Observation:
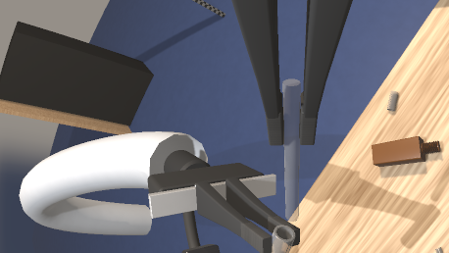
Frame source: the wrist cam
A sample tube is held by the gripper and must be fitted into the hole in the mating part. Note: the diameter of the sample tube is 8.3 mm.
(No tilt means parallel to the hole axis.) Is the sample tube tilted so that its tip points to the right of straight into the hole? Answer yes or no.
yes
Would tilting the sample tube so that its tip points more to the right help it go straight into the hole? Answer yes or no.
no
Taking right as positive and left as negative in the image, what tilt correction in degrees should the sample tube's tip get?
-14°
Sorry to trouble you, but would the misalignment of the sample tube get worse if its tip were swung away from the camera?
Yes
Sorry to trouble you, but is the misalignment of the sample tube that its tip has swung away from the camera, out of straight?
Yes
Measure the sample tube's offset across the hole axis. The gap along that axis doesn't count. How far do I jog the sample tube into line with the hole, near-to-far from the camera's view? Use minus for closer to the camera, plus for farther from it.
-12.8 mm
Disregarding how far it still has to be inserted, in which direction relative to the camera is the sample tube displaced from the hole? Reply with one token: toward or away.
away
